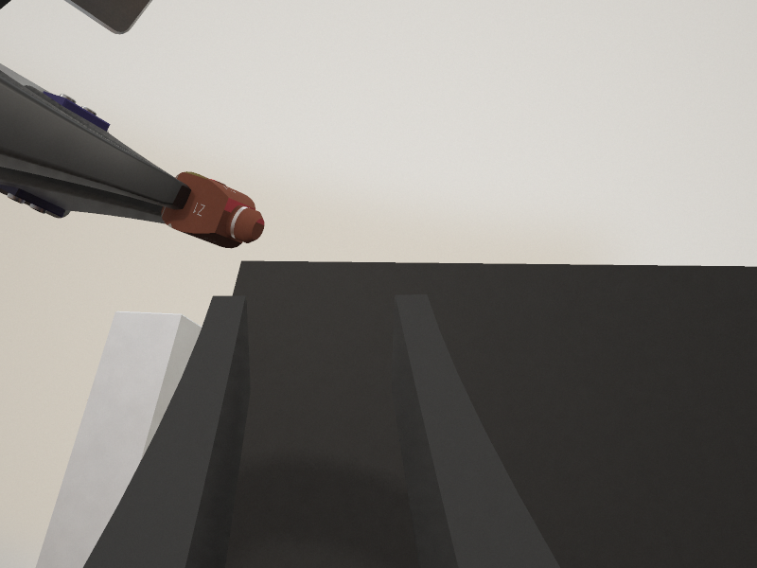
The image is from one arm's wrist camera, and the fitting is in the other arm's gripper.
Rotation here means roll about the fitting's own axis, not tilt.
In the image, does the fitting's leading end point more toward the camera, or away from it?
Toward

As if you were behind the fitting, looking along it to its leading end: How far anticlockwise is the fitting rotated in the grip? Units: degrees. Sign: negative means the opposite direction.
-6
